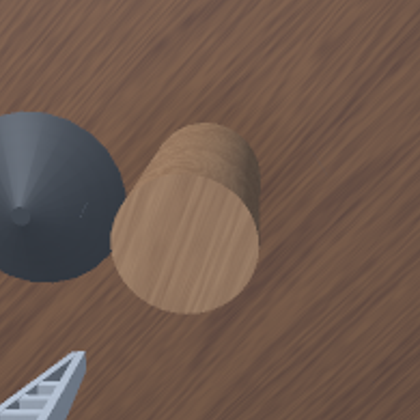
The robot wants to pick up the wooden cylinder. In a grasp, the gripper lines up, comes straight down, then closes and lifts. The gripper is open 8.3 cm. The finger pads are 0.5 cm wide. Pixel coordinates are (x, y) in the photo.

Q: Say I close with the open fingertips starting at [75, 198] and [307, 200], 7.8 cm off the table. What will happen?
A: It's held firmly, and lifts cleanly.
